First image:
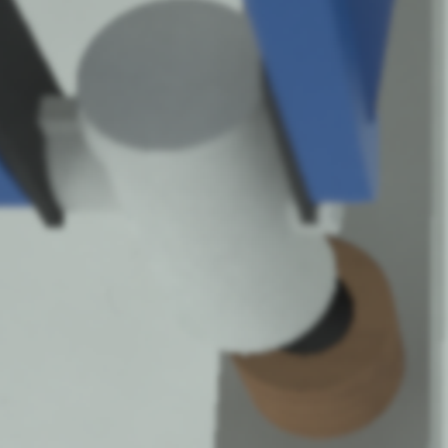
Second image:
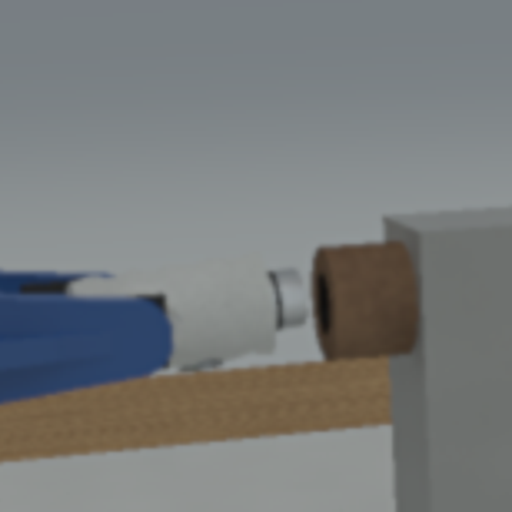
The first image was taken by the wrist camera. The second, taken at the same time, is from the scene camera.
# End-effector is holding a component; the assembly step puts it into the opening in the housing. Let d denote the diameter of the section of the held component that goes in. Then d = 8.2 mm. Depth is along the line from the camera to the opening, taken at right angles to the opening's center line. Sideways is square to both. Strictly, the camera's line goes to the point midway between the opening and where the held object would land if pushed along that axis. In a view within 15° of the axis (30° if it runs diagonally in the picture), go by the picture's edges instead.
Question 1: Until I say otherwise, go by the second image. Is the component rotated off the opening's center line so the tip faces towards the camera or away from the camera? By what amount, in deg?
away, 1°
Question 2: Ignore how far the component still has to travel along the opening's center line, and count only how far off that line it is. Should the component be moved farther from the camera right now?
Yes
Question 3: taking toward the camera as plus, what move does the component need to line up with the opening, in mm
-3.4 mm
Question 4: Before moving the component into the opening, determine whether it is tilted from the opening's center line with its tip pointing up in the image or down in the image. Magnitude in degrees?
up, 4°
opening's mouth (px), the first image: [306, 311]
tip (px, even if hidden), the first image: [262, 309]
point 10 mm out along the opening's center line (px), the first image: [289, 258]
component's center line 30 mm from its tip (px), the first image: [177, 85]
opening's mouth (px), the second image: [323, 303]
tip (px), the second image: [299, 296]
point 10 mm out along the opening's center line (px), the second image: [253, 309]
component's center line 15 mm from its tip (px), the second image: [194, 313]
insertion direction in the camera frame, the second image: [0.98, -0.07, 0.21]
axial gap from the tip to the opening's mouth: 4.1 mm
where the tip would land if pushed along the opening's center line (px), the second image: [328, 294]
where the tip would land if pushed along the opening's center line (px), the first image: [270, 329]
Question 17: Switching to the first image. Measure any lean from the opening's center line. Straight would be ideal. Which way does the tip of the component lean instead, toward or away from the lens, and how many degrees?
Toward the lens, 4°
